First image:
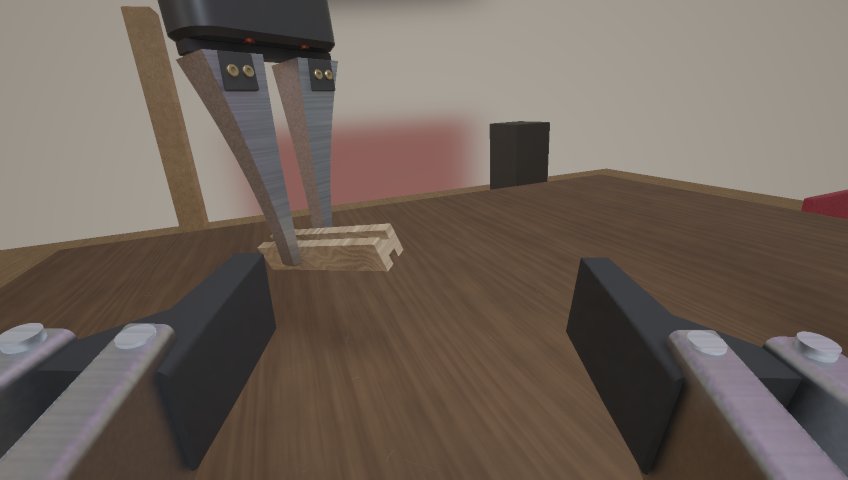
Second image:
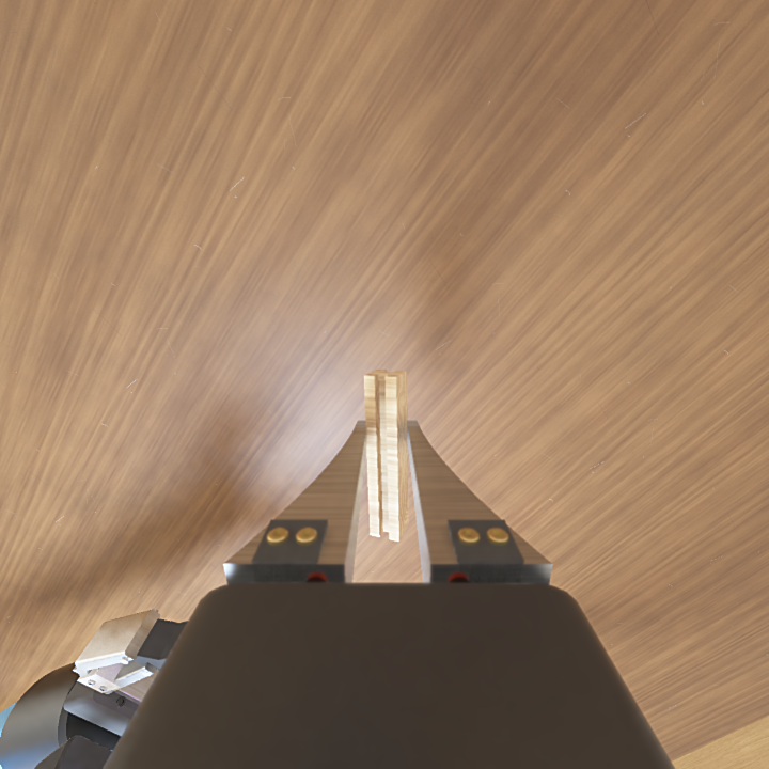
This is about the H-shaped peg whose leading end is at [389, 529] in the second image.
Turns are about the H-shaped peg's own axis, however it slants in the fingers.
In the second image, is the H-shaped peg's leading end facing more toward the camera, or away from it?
away
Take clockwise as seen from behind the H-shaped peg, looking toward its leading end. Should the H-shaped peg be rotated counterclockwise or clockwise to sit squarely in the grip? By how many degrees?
counterclockwise, 21°
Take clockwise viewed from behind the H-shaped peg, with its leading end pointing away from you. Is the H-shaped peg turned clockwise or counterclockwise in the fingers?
clockwise
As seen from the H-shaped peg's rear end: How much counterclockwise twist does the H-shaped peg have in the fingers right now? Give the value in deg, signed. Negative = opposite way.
-21
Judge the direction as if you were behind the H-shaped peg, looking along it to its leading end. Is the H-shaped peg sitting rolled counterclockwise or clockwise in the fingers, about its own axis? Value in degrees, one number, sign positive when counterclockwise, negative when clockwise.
-21
